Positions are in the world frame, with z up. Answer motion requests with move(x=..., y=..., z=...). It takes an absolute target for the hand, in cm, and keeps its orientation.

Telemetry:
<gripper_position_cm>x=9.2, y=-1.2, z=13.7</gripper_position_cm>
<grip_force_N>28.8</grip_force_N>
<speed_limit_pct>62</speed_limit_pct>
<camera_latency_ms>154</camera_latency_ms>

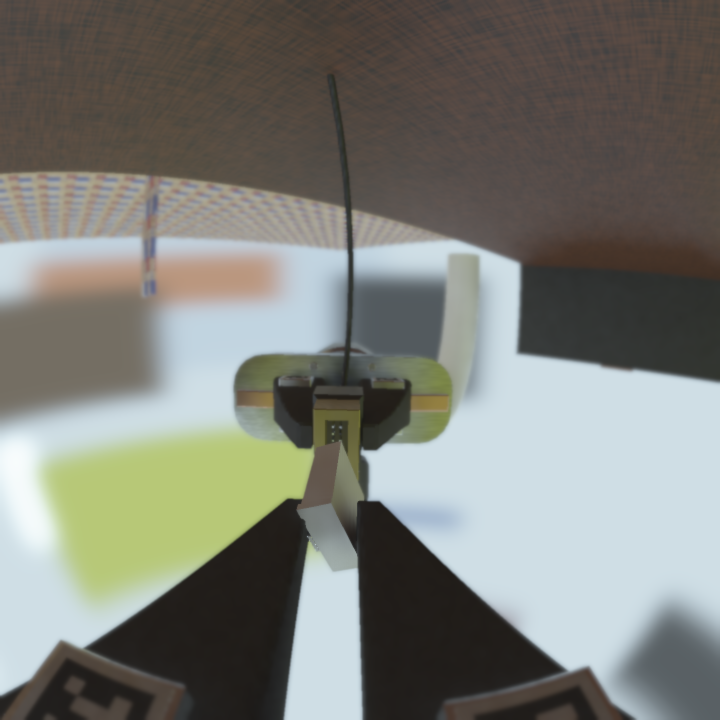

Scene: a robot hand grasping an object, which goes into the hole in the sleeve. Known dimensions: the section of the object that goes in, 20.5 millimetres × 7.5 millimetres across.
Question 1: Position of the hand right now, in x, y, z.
x=9.2, y=-1.2, z=13.7
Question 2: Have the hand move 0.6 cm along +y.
move(x=9.2, y=-0.6, z=13.7)
